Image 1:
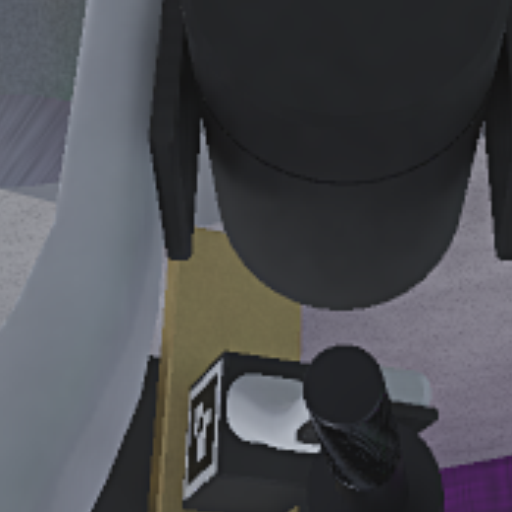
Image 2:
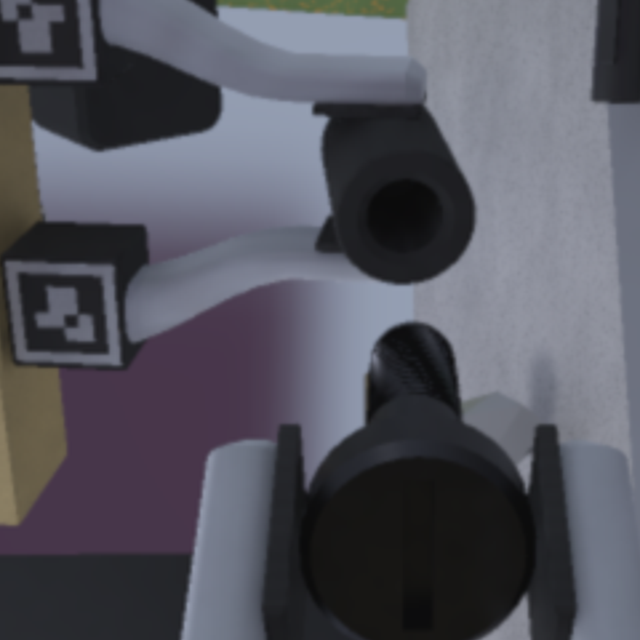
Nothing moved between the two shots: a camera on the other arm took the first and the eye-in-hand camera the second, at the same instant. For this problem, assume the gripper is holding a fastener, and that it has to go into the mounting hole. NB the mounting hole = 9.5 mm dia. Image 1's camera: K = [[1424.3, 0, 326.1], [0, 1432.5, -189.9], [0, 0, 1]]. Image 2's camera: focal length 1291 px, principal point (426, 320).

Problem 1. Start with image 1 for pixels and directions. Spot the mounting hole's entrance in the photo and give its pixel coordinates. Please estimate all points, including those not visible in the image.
(340, 186)
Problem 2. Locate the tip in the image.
(343, 384)
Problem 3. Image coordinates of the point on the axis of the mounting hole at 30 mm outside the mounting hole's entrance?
(337, 305)
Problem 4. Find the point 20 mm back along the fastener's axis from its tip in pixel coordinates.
(363, 451)
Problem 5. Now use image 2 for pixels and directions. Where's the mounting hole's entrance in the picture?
(405, 219)
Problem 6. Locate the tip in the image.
(412, 360)
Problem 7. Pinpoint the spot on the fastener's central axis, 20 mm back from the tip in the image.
(414, 443)
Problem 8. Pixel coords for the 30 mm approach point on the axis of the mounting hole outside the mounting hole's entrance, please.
(438, 315)
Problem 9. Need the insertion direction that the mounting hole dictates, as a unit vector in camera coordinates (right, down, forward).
[-0.13, -0.39, 0.91]
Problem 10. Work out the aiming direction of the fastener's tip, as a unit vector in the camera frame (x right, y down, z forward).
[-0.02, -0.29, 0.96]
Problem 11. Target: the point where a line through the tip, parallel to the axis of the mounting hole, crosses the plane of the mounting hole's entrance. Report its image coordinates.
(372, 215)
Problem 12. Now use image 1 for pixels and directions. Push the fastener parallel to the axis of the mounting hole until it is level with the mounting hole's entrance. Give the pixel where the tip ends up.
(349, 243)
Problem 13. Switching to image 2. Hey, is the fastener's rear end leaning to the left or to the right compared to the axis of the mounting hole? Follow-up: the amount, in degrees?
4° left
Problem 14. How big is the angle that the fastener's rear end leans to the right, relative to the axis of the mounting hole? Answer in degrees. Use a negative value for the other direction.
-4
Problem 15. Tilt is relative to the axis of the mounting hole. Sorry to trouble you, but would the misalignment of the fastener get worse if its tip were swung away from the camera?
Yes
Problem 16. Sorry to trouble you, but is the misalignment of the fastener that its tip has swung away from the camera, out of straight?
Yes
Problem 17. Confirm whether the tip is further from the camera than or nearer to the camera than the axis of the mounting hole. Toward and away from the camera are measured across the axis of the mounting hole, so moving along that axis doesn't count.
nearer
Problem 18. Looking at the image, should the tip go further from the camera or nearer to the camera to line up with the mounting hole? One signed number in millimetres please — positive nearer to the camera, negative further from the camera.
-2
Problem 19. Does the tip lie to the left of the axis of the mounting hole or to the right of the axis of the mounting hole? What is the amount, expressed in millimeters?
4 mm left
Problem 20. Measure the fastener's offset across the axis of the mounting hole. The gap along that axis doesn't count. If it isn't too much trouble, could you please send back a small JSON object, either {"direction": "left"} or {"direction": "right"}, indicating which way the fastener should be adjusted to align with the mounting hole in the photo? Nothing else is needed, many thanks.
{"direction": "right"}
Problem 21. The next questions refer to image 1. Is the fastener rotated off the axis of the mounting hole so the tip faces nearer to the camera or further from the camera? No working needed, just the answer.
further
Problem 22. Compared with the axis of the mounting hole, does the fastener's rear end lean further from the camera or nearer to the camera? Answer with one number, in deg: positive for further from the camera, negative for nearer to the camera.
-6
